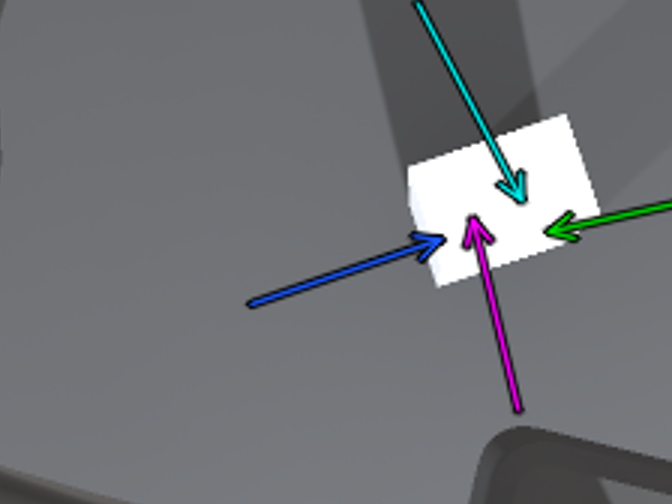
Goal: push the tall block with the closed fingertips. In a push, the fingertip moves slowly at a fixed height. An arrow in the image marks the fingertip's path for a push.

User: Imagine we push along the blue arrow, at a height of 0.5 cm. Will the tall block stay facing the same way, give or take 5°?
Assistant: Yes
